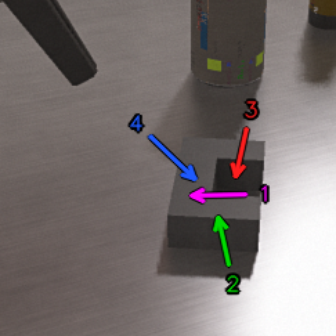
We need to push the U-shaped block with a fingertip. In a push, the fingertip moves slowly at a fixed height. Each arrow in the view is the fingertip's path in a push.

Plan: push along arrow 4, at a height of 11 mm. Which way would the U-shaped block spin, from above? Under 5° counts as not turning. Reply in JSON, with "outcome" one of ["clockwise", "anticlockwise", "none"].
{"outcome": "clockwise"}
